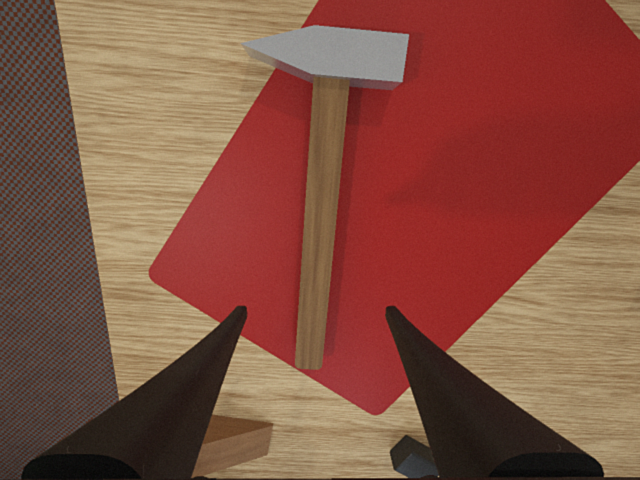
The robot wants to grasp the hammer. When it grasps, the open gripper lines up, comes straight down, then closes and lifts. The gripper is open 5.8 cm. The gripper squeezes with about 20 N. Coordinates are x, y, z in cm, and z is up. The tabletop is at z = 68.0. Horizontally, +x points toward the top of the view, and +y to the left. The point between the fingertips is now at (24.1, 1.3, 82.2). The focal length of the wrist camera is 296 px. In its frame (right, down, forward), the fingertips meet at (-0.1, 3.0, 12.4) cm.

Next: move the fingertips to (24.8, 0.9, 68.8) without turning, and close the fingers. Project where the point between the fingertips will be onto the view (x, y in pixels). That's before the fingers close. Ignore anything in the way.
(321, 221)

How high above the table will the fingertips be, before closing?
0.8 cm

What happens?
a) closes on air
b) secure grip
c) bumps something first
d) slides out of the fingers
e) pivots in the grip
e

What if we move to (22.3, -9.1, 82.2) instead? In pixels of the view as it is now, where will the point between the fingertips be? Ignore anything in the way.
(552, 346)

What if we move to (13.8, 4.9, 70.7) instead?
(276, 347)

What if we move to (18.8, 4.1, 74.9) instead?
(277, 324)

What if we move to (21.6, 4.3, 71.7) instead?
(278, 270)
